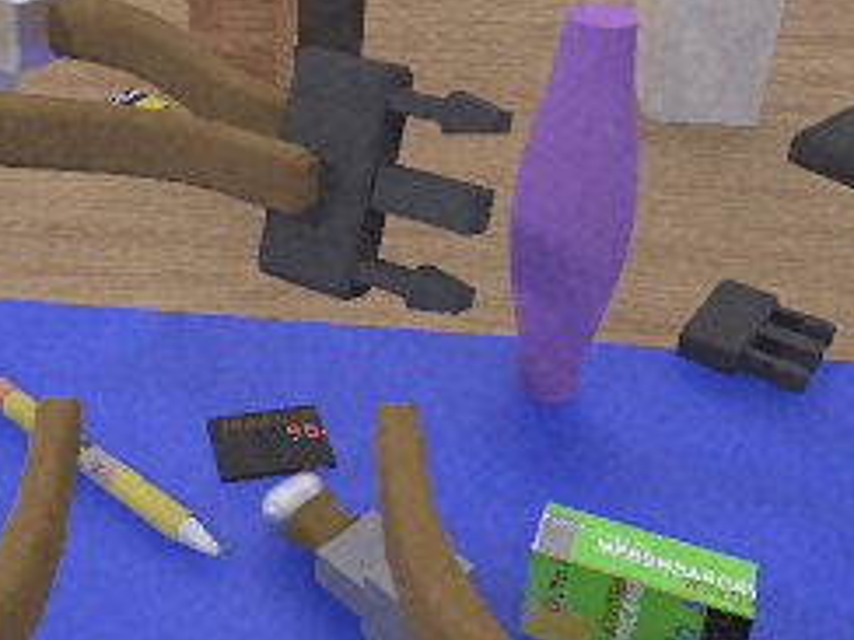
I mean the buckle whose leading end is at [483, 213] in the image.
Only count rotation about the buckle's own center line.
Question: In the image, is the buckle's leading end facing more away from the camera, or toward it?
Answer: Toward

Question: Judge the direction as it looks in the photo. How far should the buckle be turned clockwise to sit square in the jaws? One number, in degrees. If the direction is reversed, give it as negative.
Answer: -18

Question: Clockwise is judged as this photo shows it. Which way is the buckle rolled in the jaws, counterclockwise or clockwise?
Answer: Clockwise

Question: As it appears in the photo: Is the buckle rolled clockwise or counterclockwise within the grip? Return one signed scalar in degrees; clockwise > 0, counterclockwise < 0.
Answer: 18

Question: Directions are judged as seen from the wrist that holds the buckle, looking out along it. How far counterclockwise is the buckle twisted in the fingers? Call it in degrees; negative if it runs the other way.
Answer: 18
